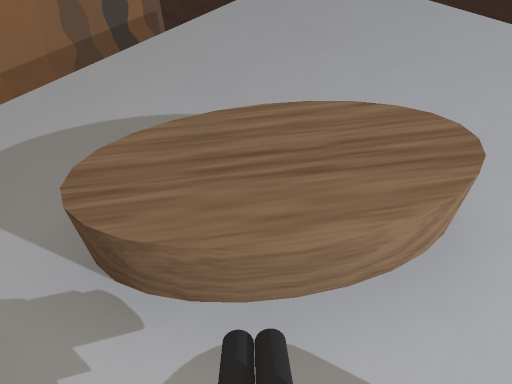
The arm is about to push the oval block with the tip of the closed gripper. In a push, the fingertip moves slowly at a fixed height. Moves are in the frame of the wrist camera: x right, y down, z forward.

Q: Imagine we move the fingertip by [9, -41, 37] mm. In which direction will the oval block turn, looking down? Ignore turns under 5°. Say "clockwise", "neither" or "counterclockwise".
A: neither
